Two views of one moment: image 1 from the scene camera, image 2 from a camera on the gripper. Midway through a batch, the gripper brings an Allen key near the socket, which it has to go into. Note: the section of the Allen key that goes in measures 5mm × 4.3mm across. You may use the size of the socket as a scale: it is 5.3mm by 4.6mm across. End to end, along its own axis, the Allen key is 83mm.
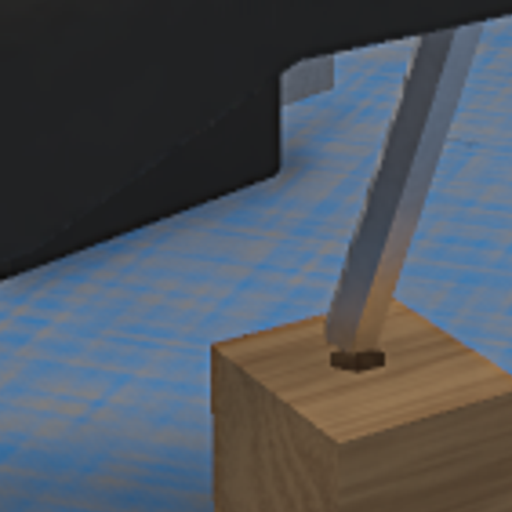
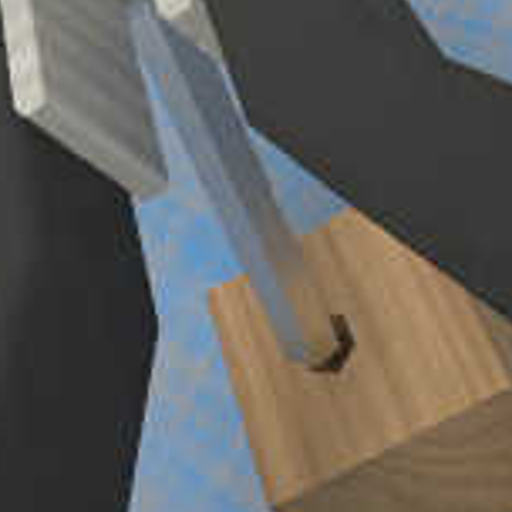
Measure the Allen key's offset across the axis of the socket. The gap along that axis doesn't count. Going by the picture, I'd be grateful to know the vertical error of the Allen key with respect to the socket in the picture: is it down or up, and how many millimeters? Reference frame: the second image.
Down, 1 mm
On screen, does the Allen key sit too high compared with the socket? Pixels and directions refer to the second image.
No
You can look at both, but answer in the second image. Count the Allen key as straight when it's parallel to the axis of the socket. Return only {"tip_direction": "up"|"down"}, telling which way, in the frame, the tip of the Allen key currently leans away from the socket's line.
{"tip_direction": "down"}
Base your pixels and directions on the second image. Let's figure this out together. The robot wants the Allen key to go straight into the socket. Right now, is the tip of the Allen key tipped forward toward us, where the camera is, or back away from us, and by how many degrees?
Back away from us, 8 degrees.
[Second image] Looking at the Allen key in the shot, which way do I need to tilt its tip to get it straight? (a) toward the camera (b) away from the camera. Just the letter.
a
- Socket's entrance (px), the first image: (357, 359)
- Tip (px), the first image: (349, 337)
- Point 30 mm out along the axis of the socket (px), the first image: (357, 19)
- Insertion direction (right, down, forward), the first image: [-0.01, 0.95, 0.30]
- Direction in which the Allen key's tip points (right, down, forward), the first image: [-0.26, 0.81, 0.53]
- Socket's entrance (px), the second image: (325, 342)
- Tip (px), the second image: (309, 340)
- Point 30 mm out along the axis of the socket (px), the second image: (78, 165)
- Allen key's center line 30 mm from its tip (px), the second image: (186, 72)
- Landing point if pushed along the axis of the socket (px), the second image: (324, 351)
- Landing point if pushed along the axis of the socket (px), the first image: (349, 359)
